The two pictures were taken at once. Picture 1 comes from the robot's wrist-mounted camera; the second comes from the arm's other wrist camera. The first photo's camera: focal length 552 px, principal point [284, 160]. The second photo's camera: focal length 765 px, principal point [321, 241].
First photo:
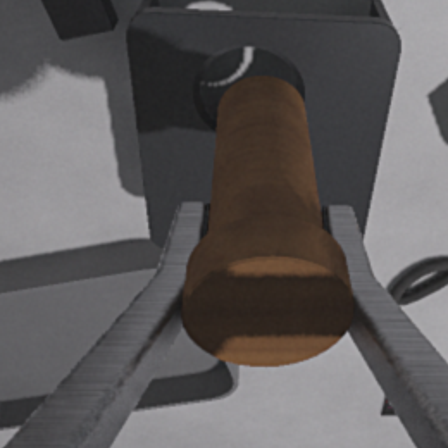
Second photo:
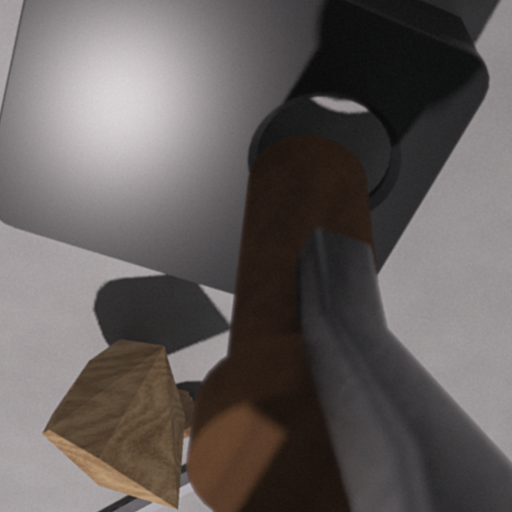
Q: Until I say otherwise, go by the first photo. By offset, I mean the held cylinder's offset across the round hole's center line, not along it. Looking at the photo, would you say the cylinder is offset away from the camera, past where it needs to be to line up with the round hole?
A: Yes
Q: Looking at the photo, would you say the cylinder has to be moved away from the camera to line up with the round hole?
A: No
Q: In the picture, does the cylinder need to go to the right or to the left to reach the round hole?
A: It needs to go to the left.
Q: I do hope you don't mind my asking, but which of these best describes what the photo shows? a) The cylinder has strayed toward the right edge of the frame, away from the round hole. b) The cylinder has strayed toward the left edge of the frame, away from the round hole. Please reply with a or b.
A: a
